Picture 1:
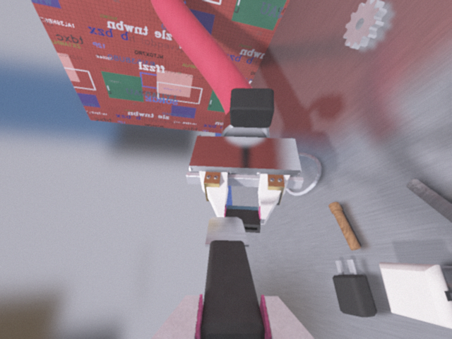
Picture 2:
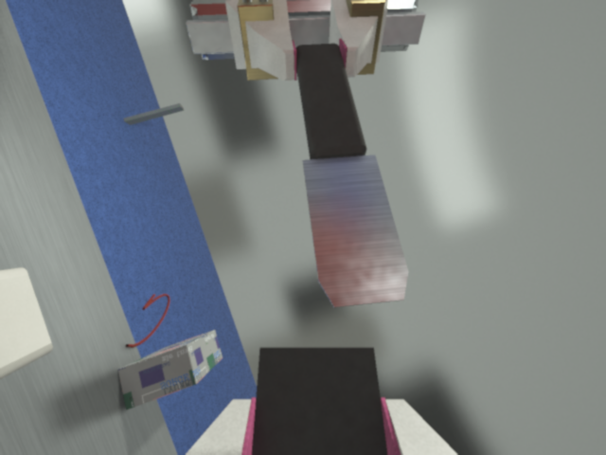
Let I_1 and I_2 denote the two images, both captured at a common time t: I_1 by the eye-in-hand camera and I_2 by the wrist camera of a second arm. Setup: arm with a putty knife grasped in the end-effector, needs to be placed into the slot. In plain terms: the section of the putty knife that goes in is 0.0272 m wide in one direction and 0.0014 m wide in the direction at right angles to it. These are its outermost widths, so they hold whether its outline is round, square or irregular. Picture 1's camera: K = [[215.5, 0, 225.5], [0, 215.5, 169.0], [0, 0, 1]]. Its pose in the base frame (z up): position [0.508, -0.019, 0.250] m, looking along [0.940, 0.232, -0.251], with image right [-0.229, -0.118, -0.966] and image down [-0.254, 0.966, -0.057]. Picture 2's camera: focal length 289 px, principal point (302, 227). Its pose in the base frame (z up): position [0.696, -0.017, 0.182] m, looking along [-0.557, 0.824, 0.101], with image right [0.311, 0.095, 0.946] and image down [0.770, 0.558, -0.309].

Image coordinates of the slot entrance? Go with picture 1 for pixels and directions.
(241, 227)
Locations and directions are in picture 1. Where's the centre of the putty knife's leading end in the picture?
(225, 217)
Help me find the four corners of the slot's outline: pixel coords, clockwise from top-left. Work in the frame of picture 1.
(226, 225), (257, 227), (257, 230), (226, 228)
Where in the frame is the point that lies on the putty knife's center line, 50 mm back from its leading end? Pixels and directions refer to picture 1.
(226, 243)
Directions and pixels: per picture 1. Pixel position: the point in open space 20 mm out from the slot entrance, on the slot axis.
(241, 239)
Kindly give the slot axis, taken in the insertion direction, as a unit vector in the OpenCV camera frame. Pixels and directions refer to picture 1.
[0.08, -0.22, 0.97]
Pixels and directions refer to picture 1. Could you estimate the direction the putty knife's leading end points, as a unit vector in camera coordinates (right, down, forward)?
[-0.02, -0.11, 0.99]
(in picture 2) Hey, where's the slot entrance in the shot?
(316, 350)
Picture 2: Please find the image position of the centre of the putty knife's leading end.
(369, 303)
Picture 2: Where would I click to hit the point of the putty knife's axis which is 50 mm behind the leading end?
(340, 165)
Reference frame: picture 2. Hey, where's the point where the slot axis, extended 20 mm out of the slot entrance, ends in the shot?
(314, 288)
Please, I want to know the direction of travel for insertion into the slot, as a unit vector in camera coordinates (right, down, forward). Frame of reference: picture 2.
[0.00, 0.83, -0.56]
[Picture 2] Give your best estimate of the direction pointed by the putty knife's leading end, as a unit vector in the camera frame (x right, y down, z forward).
[0.11, 0.88, -0.45]
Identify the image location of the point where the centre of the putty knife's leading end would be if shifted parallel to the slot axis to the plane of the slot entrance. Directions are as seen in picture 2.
(373, 339)
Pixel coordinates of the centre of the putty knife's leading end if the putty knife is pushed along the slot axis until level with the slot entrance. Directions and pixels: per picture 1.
(226, 212)
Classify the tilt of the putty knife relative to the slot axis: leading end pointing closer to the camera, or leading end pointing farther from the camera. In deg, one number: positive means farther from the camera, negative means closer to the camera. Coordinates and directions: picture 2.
+8
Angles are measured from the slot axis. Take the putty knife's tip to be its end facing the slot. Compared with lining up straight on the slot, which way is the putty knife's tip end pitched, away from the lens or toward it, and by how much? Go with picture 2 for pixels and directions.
Away from the lens, 8°
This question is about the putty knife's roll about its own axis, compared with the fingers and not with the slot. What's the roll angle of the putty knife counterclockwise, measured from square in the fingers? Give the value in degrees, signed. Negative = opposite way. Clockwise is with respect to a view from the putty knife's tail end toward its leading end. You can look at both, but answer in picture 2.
0
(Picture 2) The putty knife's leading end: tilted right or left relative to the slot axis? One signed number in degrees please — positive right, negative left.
+5
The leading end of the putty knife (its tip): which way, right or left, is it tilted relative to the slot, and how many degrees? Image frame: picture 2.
Right, 5°
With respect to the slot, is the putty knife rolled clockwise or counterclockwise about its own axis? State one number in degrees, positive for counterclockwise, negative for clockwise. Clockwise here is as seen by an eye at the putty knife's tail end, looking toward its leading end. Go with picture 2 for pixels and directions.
0
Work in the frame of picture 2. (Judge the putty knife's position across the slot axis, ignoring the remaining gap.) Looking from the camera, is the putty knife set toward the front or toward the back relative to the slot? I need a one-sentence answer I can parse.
It is set toward the front.
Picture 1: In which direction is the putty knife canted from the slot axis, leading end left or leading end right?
Left
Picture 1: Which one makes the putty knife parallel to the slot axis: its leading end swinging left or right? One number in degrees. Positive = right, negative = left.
+6
